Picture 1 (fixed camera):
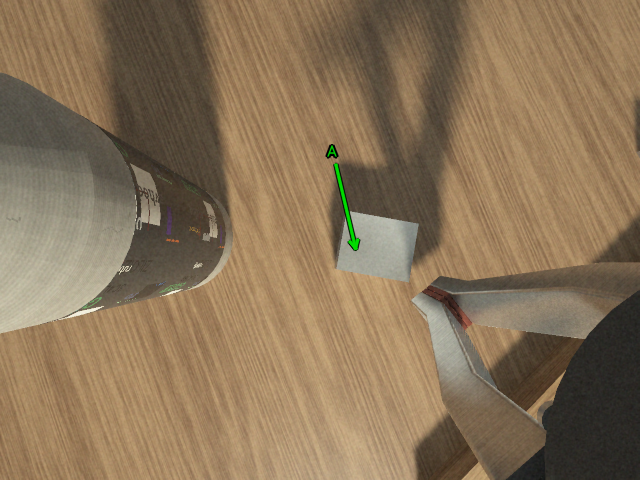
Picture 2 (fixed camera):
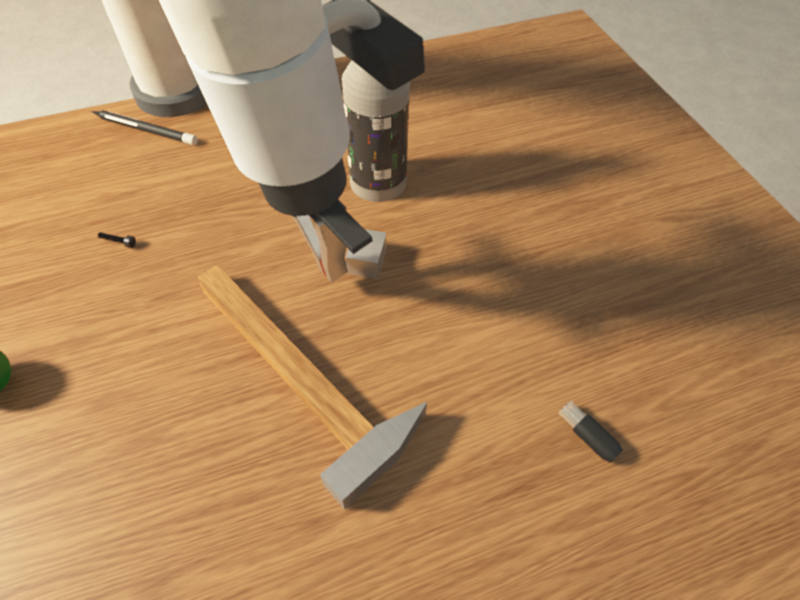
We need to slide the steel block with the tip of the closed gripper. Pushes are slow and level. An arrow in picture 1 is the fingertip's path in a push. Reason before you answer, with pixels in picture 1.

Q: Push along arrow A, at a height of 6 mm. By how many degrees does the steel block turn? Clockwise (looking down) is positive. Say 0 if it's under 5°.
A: Center of mass: [373, 247]
Path: [335, 164] to [355, 248]
Looking along the push, its line passes 8 mm right of the center of mass.
Pushing on the right turns it counterclockwise.
Answer: -47
